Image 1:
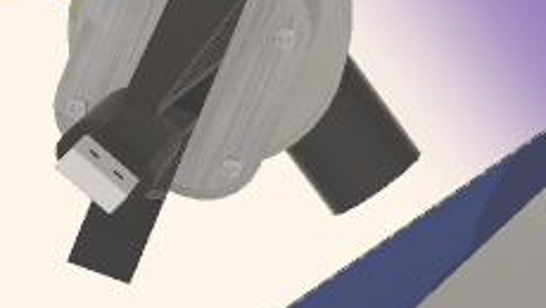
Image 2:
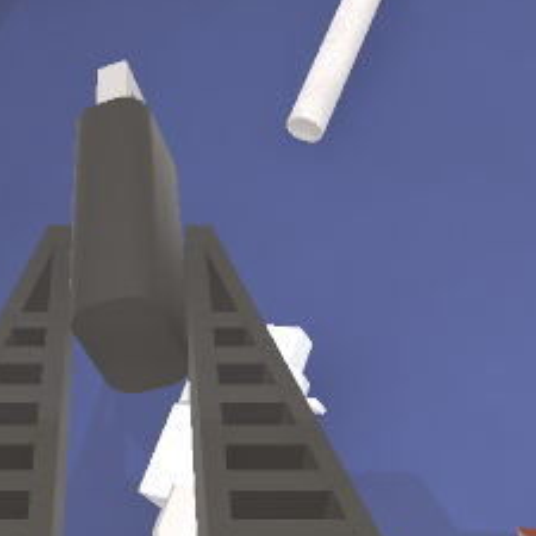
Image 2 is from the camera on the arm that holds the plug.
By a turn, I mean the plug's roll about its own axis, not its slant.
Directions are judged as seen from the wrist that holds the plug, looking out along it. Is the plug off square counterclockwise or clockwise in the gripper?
counterclockwise
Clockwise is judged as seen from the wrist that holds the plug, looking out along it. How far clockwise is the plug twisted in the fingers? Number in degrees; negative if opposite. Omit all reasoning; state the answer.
-21
